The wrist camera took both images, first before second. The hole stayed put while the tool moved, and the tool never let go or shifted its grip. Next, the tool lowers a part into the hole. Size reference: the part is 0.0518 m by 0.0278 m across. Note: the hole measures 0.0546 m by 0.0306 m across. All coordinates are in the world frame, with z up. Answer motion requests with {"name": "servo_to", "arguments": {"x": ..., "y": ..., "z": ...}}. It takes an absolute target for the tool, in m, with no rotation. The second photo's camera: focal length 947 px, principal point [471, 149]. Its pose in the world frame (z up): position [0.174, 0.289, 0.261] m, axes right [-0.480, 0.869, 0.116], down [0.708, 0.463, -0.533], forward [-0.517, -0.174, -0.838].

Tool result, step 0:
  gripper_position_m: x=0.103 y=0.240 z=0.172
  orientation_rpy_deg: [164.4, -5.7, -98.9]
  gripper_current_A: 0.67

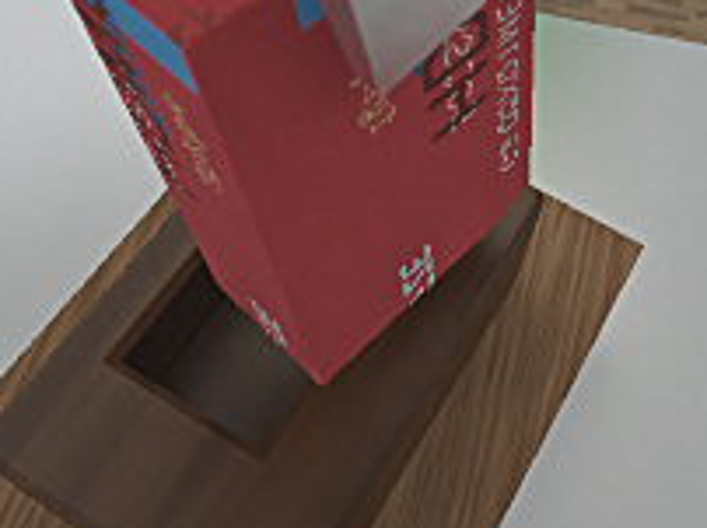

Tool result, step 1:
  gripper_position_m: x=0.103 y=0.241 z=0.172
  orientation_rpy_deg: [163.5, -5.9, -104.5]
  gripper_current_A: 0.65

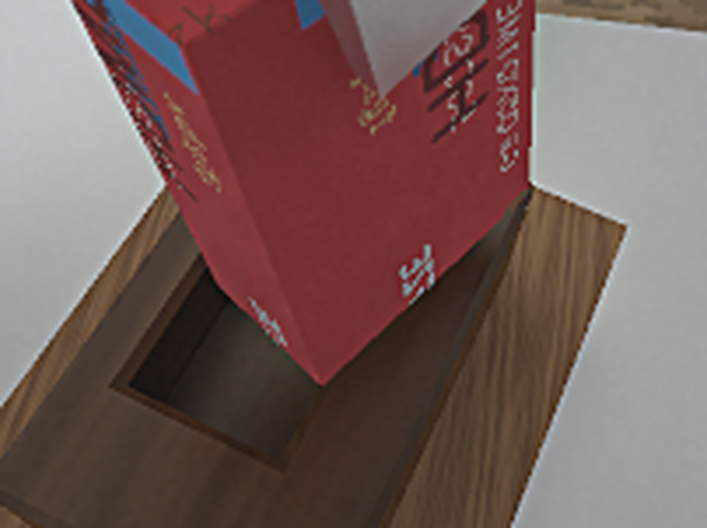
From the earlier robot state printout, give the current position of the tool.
x=0.103 y=0.241 z=0.172
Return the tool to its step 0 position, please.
{"name": "servo_to", "arguments": {"x": 0.103, "y": 0.240, "z": 0.172}}
